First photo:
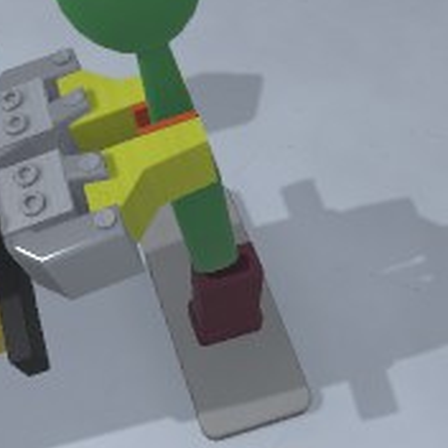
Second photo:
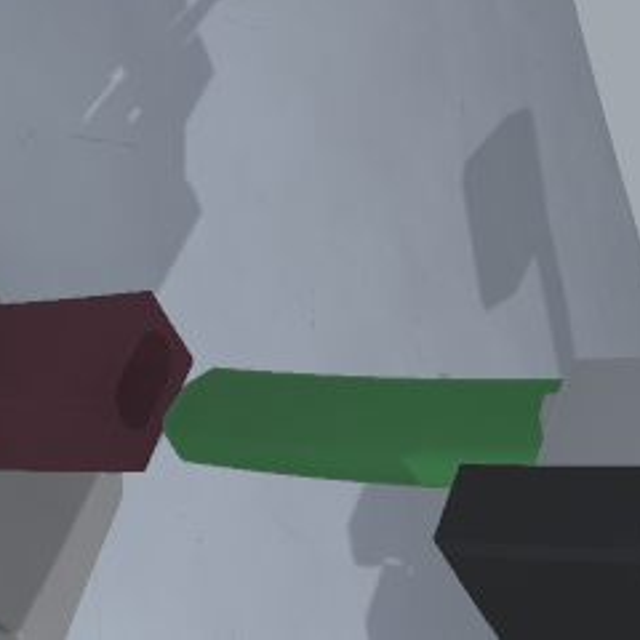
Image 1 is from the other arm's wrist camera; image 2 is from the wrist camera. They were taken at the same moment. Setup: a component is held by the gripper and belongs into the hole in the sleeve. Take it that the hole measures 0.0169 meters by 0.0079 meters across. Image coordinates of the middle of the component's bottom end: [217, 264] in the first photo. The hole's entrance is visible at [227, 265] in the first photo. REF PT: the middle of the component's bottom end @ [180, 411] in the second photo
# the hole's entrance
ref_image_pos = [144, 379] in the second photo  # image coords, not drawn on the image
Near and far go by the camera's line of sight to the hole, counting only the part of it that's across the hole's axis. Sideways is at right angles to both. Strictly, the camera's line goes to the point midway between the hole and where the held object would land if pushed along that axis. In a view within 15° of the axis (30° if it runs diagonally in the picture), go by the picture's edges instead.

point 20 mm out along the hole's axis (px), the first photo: [228, 235]
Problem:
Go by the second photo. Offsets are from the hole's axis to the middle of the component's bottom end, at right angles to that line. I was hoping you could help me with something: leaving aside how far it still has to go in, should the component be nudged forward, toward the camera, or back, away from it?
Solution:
back
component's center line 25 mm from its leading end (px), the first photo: [207, 230]
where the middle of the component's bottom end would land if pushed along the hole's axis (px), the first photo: [216, 274]
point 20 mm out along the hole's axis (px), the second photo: [262, 370]
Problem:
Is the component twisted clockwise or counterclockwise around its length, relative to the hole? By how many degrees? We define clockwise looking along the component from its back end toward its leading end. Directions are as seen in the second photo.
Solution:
1.6 degrees clockwise
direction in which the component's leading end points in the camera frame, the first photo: [0.19, 0.29, 0.94]
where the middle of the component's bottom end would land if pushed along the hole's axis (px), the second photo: [141, 413]
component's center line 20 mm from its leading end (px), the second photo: [301, 423]
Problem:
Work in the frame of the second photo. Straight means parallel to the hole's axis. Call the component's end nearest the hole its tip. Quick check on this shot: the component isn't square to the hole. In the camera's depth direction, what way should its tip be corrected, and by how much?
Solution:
Toward the camera, 4.6°
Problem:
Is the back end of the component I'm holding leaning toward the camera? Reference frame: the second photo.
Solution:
Yes.
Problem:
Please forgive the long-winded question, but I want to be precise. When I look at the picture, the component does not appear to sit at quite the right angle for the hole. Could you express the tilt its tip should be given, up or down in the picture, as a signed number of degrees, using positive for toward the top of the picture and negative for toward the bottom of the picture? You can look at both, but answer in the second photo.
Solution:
-7.3°
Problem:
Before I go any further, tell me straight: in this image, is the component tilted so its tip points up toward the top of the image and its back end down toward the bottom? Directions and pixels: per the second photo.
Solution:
Yes
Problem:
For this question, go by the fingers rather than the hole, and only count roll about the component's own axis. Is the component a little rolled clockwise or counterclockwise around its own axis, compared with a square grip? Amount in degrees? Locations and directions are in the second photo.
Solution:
0.0 degrees
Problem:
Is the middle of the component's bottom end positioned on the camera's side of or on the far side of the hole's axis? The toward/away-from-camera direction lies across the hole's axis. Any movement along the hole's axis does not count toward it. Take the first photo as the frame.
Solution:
camera's side
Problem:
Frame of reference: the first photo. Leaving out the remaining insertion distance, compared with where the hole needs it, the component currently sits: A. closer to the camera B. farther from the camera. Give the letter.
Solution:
A
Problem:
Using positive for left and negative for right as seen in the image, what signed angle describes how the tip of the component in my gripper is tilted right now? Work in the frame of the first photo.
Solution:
-7.0°
